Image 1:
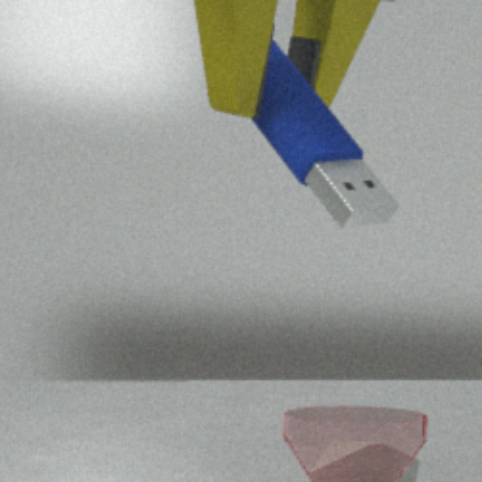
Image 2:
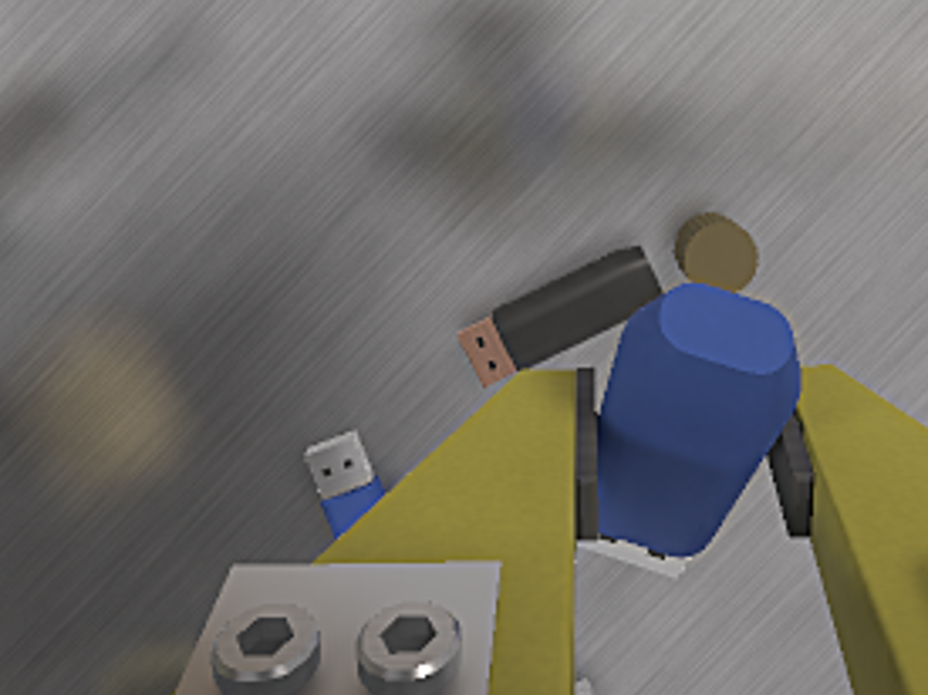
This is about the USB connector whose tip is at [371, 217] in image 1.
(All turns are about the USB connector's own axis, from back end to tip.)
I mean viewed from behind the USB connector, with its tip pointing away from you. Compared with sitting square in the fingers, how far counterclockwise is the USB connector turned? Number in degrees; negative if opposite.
-17

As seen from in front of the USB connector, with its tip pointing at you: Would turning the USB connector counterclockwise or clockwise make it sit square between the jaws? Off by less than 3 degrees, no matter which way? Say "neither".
Clockwise

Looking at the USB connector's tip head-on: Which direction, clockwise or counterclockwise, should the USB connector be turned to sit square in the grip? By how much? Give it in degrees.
Clockwise, 17 degrees

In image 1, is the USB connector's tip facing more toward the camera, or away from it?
Toward
